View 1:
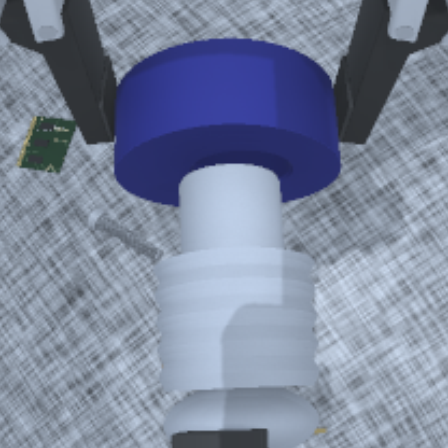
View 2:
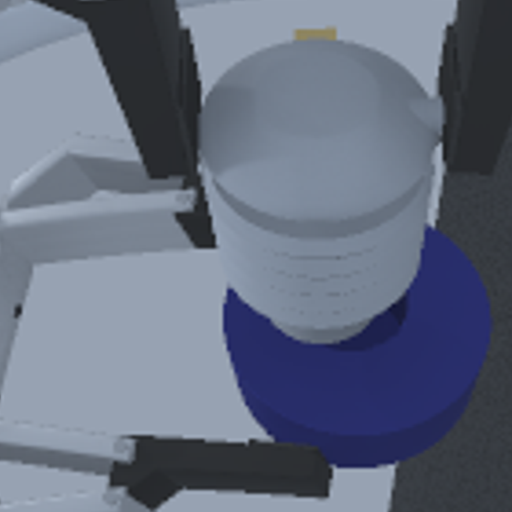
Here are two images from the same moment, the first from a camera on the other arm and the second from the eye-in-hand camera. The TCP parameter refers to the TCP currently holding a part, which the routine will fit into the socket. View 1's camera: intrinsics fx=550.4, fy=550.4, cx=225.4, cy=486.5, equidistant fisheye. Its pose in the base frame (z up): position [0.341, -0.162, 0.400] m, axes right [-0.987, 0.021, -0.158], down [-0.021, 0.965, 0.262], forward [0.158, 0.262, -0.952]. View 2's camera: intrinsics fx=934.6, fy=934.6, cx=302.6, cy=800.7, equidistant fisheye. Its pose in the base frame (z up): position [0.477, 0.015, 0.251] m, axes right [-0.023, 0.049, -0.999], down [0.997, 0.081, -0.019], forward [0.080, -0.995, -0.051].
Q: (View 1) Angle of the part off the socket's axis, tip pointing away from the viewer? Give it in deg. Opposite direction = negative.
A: -1
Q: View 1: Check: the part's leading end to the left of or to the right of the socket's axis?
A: left
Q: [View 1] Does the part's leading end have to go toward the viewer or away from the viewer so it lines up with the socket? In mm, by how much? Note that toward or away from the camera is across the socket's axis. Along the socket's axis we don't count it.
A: away, 7.3 mm
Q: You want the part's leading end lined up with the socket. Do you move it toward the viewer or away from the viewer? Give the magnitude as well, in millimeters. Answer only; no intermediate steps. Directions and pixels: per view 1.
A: away, 7.3 mm
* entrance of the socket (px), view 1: [241, 171]
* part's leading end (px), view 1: [229, 181]
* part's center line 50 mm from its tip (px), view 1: [237, 343]
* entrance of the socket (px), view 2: [351, 298]
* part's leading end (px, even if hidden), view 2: [321, 296]
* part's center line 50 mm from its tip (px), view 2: [318, 189]
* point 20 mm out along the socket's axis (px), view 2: [351, 262]
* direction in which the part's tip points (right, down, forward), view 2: [0.03, -0.04, 1.00]
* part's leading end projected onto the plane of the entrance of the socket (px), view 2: [321, 307]
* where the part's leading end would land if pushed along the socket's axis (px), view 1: [228, 162]
